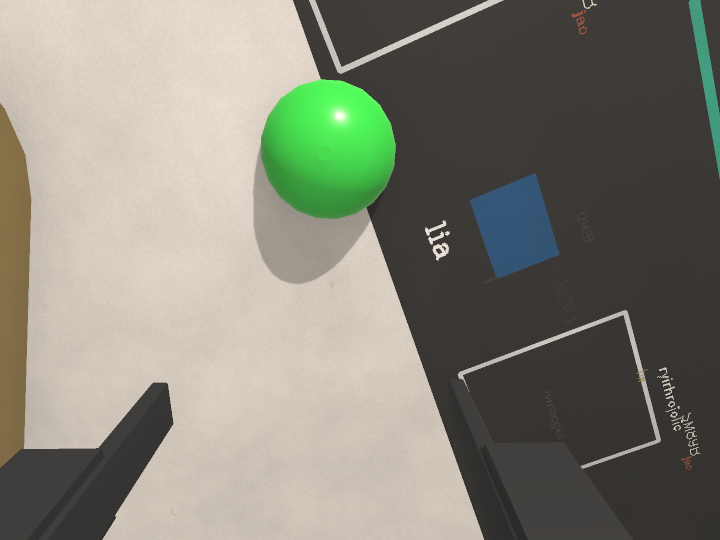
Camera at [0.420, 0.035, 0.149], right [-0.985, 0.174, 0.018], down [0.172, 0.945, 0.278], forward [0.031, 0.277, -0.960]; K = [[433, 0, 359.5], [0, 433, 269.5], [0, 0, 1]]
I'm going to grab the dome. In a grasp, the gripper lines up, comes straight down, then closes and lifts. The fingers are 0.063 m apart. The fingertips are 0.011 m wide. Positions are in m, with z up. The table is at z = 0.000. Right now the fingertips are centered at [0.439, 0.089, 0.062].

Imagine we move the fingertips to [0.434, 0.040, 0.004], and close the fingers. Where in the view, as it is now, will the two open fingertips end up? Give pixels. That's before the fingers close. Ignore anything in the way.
[213, 168] and [407, 168]

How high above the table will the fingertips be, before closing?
0.004 m

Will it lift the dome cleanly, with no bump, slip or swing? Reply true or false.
true

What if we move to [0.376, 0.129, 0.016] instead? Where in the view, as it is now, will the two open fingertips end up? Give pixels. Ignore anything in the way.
[432, 398] and [610, 396]

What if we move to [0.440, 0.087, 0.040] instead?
[197, 351] and [427, 349]

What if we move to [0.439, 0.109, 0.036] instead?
[226, 411] and [436, 408]

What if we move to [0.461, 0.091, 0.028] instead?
[145, 357] and [352, 355]

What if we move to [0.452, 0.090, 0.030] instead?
[173, 350] and [382, 348]

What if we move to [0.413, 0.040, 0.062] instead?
[226, 163] and [547, 163]

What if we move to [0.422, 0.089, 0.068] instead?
[237, 407] and [531, 404]

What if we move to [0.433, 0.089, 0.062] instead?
[197, 397] and [473, 394]
